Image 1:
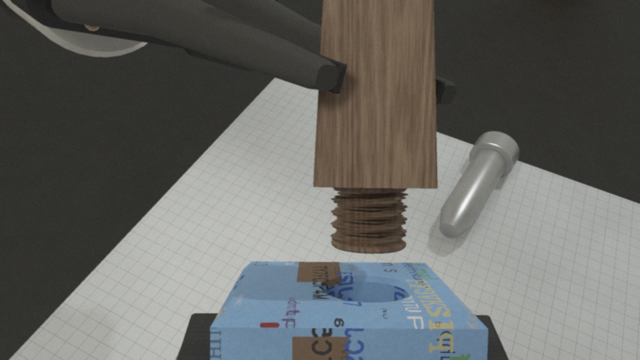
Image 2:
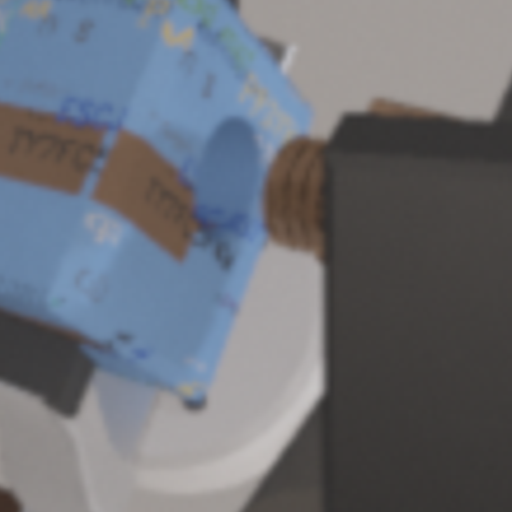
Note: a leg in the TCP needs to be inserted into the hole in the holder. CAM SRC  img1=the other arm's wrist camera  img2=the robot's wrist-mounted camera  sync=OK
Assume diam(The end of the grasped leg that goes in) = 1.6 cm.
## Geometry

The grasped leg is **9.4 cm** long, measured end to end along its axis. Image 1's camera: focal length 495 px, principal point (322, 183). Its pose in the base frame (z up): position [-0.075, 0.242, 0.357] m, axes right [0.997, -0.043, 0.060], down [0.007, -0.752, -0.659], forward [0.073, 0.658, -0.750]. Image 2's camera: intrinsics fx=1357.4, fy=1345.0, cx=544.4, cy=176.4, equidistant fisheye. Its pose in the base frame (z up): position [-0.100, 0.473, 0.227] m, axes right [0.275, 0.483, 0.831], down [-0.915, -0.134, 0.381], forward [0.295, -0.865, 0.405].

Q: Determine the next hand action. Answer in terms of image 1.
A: It's lined up and straight, so push it straight in.
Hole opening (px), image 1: (367, 287)
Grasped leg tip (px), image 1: (368, 246)
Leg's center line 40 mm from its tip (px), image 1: (372, 48)
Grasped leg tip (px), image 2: (288, 190)
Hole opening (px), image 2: (234, 178)
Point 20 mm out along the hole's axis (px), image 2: (361, 205)
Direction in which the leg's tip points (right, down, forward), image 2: [-0.93, -0.18, 0.31]
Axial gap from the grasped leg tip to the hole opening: 8.8 mm
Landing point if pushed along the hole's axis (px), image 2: (234, 178)
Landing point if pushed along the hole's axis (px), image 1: (367, 288)
